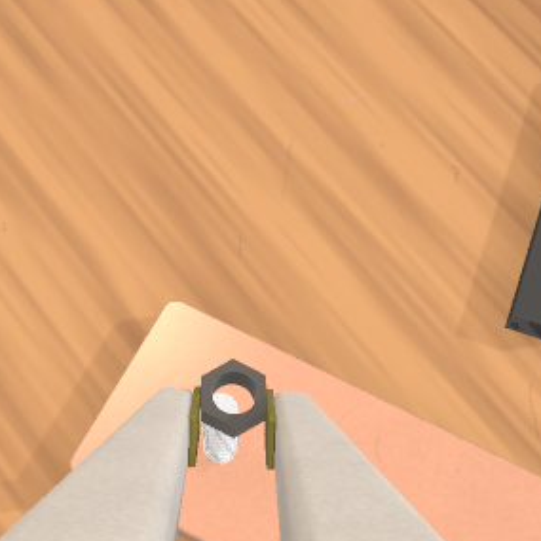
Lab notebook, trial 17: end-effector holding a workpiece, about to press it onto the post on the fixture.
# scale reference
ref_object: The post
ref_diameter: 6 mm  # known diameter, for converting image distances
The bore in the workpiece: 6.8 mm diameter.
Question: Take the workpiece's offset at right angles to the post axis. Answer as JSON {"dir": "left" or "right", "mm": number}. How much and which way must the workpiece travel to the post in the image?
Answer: {"dir": "left", "mm": 2}
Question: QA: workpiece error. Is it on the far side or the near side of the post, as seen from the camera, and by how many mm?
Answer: Near side, 2 mm
